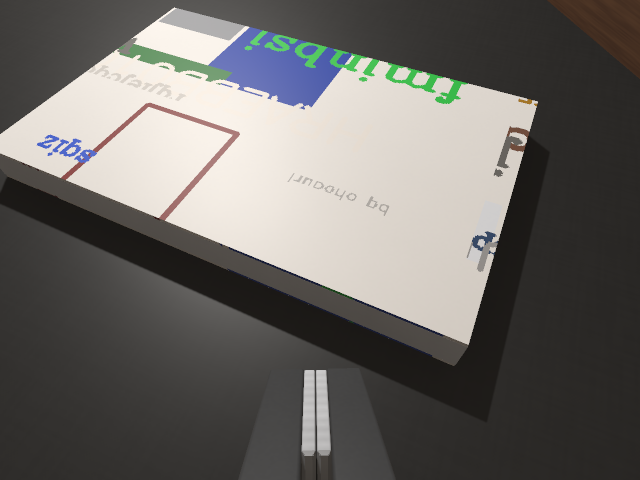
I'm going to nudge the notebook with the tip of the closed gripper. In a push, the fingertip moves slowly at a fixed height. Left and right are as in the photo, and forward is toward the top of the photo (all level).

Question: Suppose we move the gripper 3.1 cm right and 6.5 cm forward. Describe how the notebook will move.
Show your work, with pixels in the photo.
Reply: The push goes from (315, 413) to (427, 173).
In the photo, it goes mostly up.
The center of mass is at (276, 138). Projected to the push's height, it's at (275, 134).
The push's line passes right of the center of mass.
Pushing up, right of the center of mass, turns it counterclockwise.
Answer: It slides, and turns counterclockwise by about 30° (seen from above).

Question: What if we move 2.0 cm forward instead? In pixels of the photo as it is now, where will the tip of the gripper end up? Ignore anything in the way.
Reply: (315, 318)
